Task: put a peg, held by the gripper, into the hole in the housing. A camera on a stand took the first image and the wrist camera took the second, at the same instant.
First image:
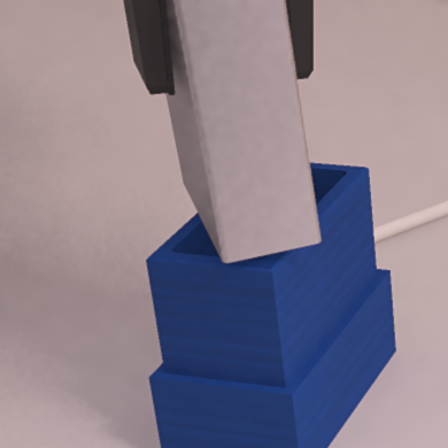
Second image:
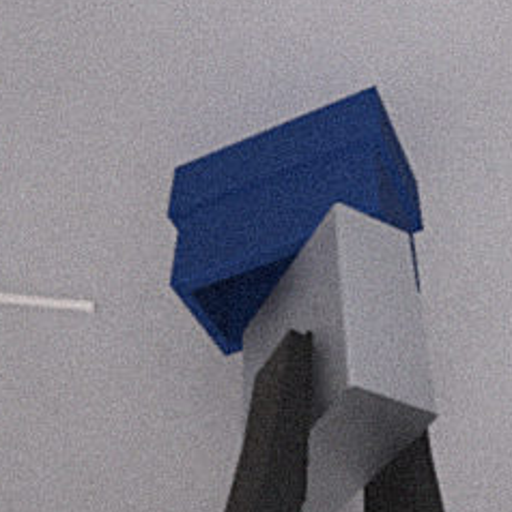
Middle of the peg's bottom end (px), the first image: [248, 210]
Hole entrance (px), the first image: [263, 209]
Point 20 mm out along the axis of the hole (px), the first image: [250, 98]
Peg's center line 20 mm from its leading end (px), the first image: [228, 97]
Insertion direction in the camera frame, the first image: [0.04, 0.85, 0.53]
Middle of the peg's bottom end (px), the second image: [321, 288]
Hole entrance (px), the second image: [295, 289]
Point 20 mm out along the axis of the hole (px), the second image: [294, 361]
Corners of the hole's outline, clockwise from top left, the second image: [188, 291], [371, 225], [402, 287], [230, 345]
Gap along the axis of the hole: 0.0023 m
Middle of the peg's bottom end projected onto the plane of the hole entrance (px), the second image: [321, 280]
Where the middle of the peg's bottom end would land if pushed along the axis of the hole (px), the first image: [250, 222]
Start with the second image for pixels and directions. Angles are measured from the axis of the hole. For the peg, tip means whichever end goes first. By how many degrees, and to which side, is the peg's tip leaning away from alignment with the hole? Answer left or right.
1.9 degrees, left
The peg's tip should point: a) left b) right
b
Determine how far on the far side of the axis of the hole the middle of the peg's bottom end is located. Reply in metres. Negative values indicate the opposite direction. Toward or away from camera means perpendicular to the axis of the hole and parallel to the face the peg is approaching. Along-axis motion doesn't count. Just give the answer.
-0.0024
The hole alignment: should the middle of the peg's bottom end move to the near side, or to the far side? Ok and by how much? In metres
Far side, 0.0024 m
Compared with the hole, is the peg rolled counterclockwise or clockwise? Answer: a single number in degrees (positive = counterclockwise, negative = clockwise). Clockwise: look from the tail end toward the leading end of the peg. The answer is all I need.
35.8
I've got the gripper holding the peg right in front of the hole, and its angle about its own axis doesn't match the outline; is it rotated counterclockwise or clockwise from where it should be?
It's rotated 35.8° counterclockwise from where it should be.
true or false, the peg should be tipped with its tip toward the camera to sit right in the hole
false
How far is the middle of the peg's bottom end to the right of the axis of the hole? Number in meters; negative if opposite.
0.0051
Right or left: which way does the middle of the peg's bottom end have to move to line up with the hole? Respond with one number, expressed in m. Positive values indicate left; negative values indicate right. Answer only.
0.0051
